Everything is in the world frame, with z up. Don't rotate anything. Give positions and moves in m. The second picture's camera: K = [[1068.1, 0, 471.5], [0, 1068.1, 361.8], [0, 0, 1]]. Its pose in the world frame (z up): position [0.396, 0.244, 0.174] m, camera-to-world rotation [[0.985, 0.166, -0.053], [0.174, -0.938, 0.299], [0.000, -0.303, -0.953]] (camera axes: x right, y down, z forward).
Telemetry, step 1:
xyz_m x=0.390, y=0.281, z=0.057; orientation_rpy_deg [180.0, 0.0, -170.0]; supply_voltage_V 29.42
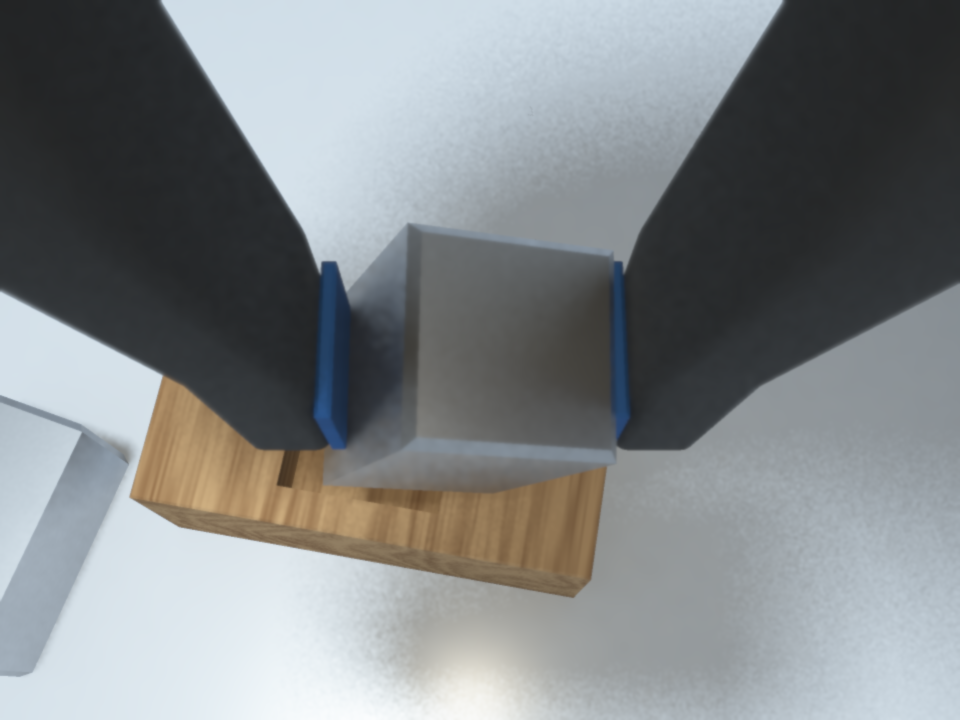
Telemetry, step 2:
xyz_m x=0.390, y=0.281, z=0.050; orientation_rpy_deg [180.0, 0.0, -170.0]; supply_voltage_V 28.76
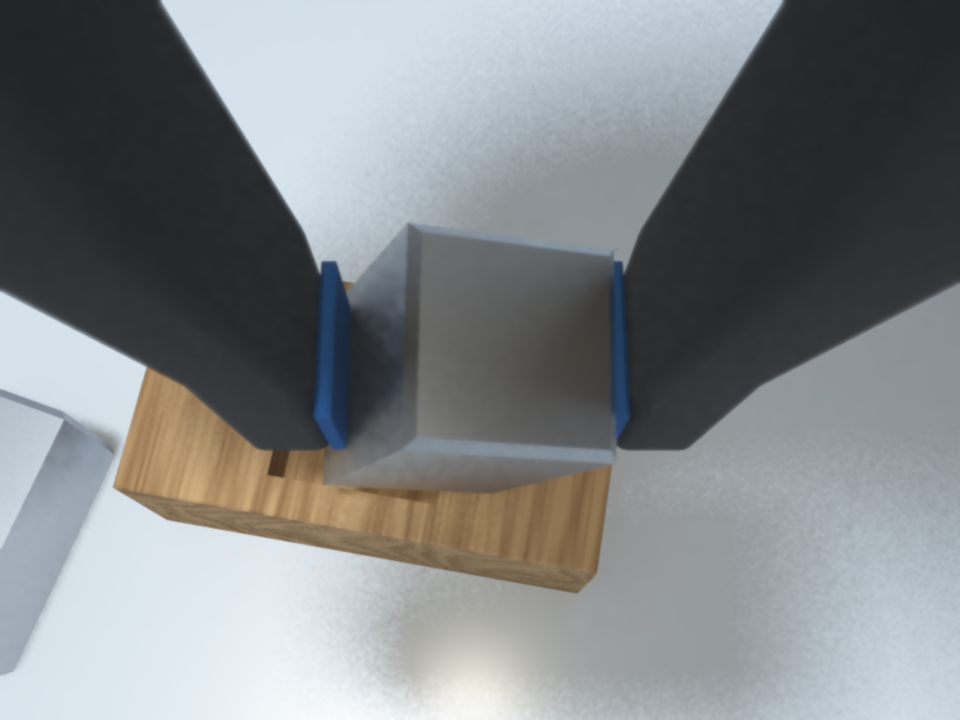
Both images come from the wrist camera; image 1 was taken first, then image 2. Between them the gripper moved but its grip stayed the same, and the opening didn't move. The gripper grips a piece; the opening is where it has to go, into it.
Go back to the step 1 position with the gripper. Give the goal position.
x=0.390, y=0.281, z=0.057
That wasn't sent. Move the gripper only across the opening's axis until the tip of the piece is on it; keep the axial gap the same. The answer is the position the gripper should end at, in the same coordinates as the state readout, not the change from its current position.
x=0.384, y=0.281, z=0.050
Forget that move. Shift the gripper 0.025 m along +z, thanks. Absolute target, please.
x=0.390, y=0.281, z=0.075
